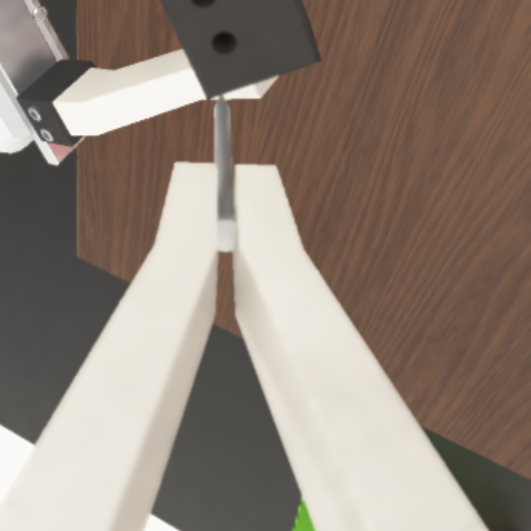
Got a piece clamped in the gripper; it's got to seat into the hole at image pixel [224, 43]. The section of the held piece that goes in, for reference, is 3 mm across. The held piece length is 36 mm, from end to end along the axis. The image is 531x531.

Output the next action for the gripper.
Tilt the piece's back end 4° nearer to the camera, pivoting on its leading end. Shift the piece 0.9 mm to the right and 9.8 mm nearer to the camera. Then push it straight in.

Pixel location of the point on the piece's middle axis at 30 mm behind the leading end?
(224, 207)

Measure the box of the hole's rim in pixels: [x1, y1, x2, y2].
[211, 31, 236, 54]

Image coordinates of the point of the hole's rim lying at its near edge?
(223, 31)

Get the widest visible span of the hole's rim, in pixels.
25 px

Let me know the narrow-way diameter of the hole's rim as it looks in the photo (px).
22 px

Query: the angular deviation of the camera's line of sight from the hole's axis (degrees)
28°

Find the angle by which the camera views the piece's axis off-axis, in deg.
36°

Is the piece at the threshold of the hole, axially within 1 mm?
no

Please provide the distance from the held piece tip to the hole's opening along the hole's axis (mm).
2.9 mm

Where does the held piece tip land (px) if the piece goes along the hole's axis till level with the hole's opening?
(221, 86)
